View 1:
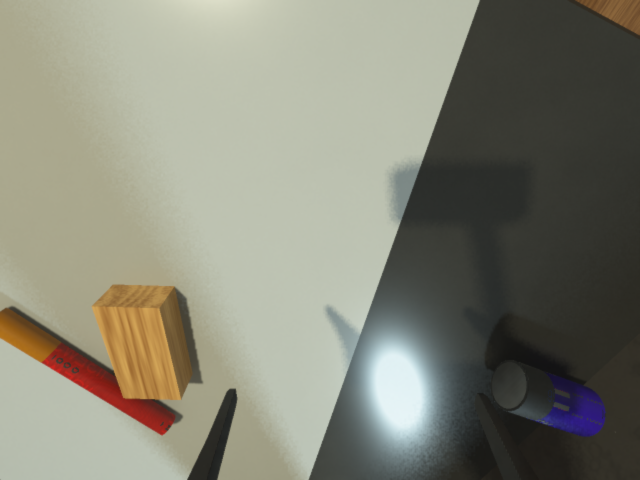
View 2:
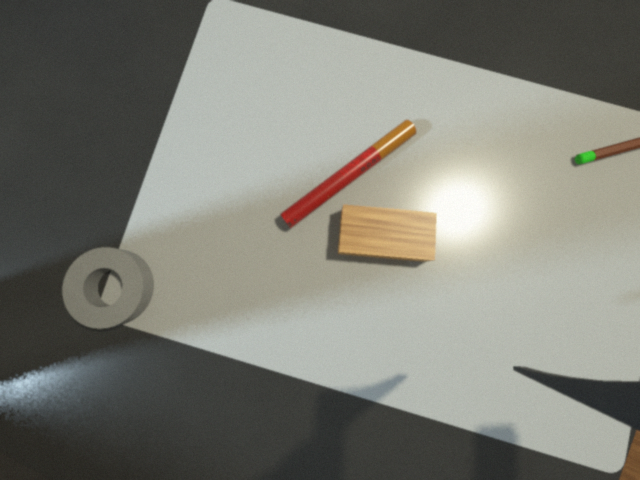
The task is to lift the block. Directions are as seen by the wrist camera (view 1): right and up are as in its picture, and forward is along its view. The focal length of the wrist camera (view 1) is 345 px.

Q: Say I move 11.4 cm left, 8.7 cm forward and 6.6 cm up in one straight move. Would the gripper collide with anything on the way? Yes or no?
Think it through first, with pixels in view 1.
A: Path of the gripper's tip: (355, 395) to (150, 219)
Height above the table: 9.9 cm to -0.6 cm
After 14.9 cm, a finger hits the table at (226, 221).
Answer: Yes
